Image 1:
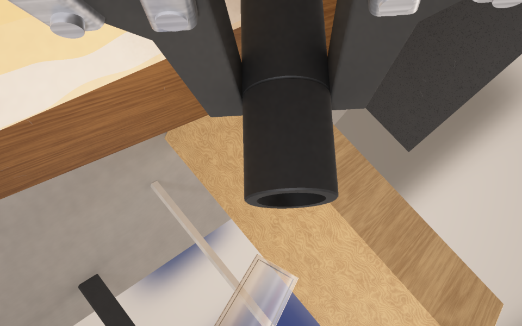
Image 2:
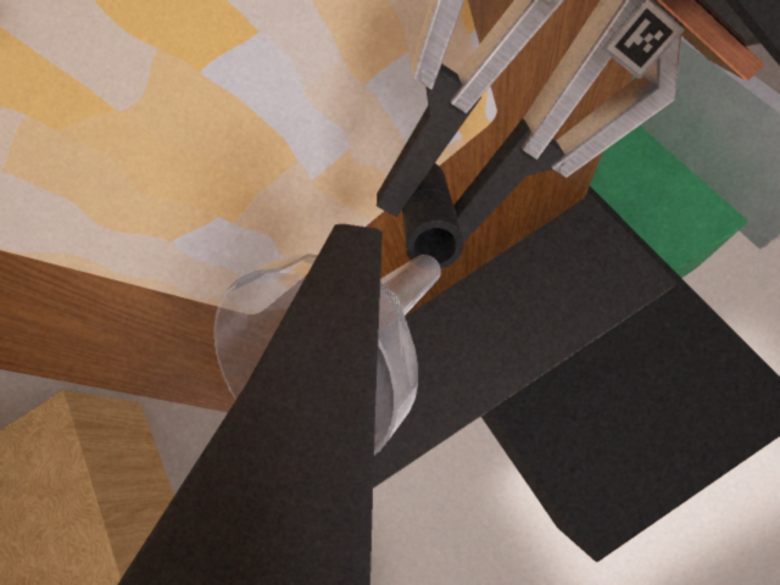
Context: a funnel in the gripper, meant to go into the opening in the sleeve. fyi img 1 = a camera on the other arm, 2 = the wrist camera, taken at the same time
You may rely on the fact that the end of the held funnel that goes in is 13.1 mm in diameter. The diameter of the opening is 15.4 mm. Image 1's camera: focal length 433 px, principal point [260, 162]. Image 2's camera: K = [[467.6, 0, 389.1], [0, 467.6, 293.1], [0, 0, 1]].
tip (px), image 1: [277, 265]
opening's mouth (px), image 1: [291, 200]
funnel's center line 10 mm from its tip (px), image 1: [255, 307]
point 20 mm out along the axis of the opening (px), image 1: [295, 294]
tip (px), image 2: [426, 269]
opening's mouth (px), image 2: [435, 246]
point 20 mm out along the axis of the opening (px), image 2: [441, 279]
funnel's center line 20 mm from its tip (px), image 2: [401, 289]
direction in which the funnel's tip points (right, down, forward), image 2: [0.44, -0.35, 0.83]
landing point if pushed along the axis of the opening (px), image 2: [422, 247]
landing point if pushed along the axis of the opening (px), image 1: [275, 203]

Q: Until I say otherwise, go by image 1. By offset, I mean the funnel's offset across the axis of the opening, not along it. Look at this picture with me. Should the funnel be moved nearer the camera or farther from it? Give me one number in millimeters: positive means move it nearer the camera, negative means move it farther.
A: +2.6 mm

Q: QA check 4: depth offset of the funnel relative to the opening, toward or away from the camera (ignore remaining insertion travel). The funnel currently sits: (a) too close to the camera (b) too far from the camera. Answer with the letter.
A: b

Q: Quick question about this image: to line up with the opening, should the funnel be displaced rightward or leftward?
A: It should be displaced rightward.

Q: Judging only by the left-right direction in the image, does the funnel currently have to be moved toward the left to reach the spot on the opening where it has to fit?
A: No

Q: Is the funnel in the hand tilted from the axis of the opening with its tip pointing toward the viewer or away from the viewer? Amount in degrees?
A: 4° toward

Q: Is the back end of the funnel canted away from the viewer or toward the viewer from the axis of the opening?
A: away

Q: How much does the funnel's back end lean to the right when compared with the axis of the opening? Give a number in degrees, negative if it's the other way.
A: -31

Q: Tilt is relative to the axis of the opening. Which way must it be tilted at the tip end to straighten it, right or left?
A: left

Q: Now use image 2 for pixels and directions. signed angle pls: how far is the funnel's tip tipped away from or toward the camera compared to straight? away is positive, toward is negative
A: +20°
